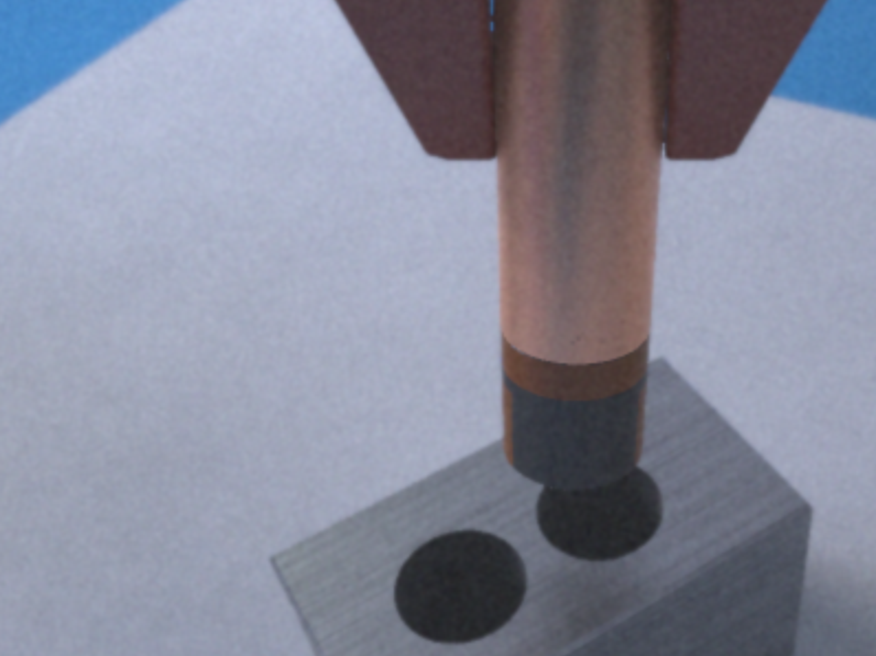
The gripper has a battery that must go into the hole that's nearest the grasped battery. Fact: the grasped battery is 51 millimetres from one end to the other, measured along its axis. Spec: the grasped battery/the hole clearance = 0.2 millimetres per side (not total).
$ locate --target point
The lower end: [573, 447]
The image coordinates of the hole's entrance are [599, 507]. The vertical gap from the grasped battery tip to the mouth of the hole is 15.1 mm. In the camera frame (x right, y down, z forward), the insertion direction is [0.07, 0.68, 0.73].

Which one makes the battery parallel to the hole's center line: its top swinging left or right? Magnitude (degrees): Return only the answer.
left, 6°

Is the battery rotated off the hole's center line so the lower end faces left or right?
left
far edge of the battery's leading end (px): [567, 406]
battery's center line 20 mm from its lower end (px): [576, 276]

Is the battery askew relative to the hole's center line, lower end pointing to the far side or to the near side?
near side

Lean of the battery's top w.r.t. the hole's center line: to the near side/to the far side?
far side
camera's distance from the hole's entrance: 12.9 cm
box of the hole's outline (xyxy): [536, 457, 663, 561]

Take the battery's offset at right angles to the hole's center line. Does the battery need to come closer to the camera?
No.

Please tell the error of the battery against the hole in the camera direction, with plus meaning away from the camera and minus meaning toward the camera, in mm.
-3.3 mm
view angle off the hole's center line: 37°
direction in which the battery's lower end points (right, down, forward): [-0.02, 0.82, 0.57]

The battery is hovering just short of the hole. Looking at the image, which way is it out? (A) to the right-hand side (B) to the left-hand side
B

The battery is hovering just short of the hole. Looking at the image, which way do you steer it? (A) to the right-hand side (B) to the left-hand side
A
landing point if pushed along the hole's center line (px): [583, 533]
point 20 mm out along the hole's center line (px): [587, 388]
